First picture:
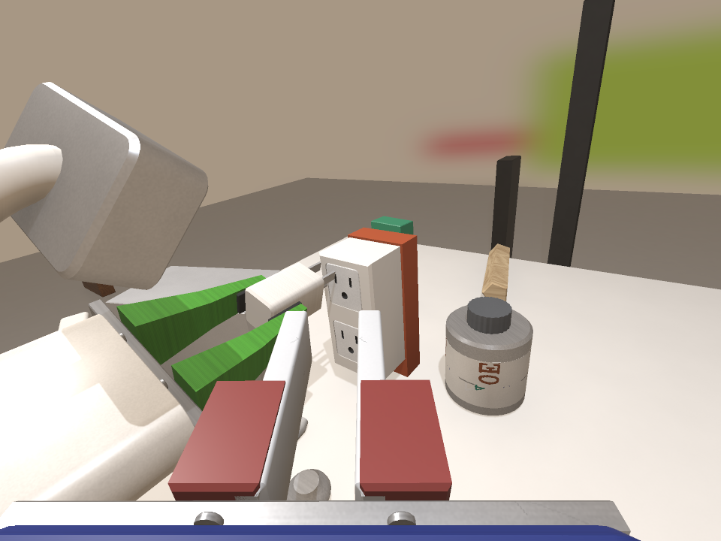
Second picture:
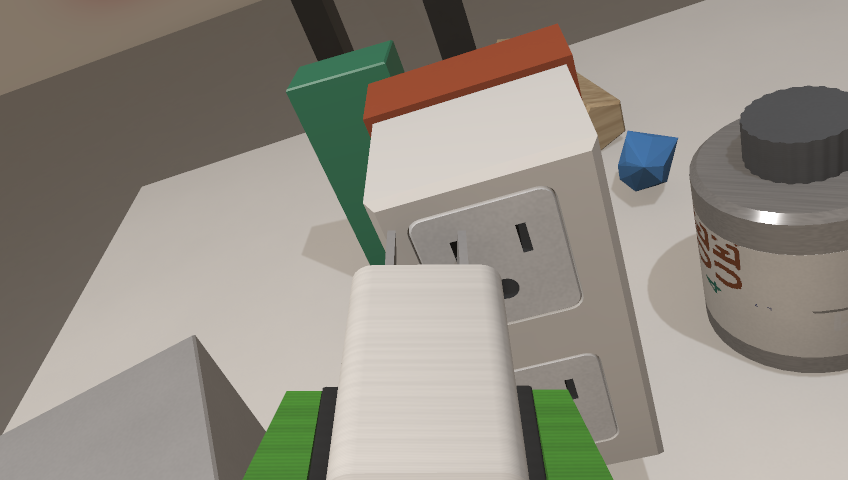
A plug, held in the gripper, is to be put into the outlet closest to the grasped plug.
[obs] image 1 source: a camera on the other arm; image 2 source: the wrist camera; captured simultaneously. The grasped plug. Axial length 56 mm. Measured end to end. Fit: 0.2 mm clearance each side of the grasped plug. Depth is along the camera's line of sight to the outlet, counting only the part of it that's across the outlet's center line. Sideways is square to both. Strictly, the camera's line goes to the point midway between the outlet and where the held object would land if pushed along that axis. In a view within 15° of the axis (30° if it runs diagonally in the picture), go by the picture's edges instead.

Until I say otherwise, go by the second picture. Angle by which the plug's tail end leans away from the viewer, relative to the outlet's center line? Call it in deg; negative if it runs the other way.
0

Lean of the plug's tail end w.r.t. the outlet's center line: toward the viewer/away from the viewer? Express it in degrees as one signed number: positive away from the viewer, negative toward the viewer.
0

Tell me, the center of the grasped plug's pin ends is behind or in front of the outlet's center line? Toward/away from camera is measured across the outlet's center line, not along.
in front

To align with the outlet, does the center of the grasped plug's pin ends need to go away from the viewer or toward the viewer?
away

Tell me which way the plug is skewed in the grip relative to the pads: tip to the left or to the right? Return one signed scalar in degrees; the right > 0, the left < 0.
0

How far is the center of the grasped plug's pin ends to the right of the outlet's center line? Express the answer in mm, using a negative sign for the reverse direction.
-13.7

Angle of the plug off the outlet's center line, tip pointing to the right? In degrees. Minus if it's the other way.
0

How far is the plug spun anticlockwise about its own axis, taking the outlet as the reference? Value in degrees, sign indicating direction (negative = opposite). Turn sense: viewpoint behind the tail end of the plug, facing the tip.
-18

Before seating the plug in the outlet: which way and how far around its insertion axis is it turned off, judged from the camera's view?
clockwise 18°
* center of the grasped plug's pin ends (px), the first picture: (326, 276)
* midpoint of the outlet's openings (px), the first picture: (343, 287)
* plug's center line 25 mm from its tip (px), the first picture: (298, 292)
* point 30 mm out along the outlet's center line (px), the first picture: (311, 308)
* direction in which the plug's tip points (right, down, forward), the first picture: [0.62, -0.38, 0.69]
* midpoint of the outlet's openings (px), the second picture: (498, 266)
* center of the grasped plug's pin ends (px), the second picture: (426, 264)
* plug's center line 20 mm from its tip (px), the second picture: (427, 340)
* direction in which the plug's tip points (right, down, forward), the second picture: [-0.01, -0.60, 0.80]
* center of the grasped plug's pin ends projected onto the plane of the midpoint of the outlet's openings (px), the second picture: (426, 258)
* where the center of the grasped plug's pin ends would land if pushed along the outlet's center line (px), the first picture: (328, 275)

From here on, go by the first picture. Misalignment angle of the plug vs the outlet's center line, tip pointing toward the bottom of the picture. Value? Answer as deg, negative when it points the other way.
0
